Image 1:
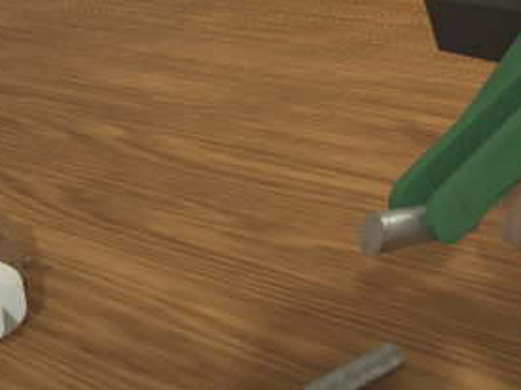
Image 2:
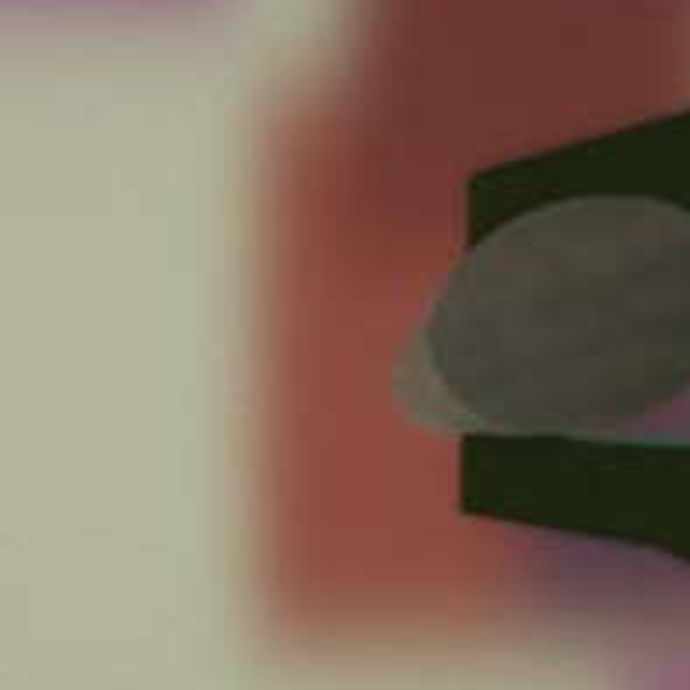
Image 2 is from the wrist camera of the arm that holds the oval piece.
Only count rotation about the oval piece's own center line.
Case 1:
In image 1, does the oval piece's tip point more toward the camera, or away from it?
Toward

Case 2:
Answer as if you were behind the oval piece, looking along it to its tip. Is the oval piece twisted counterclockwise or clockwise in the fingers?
Counterclockwise

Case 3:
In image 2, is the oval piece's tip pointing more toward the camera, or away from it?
Away

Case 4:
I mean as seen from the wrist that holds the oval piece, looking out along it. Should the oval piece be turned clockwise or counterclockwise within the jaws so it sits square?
Clockwise

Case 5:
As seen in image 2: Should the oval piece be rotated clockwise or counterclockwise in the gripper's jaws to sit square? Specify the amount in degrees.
Clockwise, 19°

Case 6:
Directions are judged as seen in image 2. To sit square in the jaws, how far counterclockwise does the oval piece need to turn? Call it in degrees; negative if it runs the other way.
-19
